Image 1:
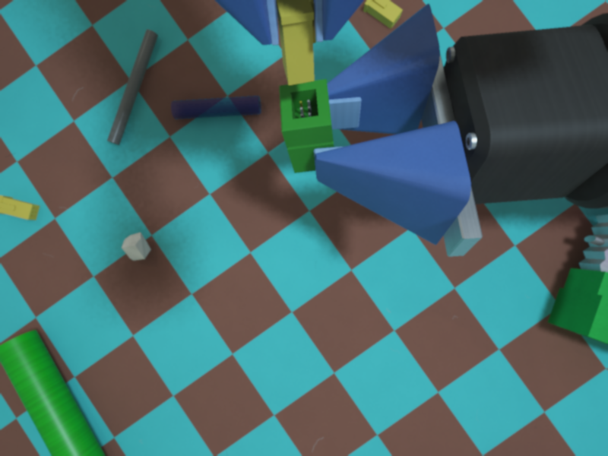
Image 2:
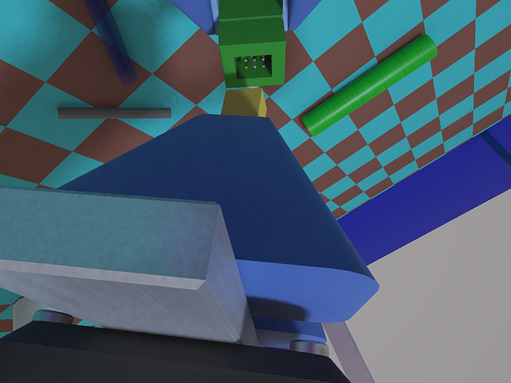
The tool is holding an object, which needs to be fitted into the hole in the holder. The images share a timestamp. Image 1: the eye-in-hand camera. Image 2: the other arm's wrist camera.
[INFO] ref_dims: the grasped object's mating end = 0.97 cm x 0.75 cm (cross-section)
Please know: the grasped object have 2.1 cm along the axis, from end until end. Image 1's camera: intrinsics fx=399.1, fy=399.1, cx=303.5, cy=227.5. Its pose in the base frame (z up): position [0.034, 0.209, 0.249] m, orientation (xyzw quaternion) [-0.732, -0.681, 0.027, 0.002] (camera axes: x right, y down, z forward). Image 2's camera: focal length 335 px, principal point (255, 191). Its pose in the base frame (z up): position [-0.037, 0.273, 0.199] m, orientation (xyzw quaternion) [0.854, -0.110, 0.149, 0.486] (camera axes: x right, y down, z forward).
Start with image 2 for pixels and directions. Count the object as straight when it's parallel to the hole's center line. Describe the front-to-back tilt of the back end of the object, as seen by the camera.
Leaning toward the camera
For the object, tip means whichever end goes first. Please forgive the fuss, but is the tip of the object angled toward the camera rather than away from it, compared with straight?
No
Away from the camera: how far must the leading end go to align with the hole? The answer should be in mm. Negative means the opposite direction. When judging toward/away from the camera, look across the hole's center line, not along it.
-0.3
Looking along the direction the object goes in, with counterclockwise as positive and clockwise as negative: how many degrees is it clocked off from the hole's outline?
8°
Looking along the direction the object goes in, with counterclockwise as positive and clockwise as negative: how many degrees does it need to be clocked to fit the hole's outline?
-8°
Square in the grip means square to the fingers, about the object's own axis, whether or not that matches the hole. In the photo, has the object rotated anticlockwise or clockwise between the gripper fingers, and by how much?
It has rotated 8° anticlockwise between the fingers.
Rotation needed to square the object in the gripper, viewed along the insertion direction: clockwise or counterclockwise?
Clockwise
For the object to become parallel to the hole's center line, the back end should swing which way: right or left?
right
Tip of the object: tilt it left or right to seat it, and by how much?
Left by 9°
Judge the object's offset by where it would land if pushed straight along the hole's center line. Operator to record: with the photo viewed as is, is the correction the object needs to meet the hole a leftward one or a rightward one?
Rightward
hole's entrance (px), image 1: (304, 103)
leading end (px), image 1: (298, 72)
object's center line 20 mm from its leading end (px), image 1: (293, 6)
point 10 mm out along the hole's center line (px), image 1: (300, 81)
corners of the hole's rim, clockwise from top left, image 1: (290, 92), (316, 88), (318, 115), (292, 119)
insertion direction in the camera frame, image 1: [0.13, 0.36, 0.93]
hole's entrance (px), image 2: (253, 67)
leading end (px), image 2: (247, 98)
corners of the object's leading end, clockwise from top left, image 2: (226, 89), (262, 86), (266, 108), (233, 109)
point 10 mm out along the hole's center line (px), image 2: (255, 94)
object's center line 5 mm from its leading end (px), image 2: (244, 112)
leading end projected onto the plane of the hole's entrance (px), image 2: (245, 68)
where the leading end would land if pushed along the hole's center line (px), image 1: (303, 98)
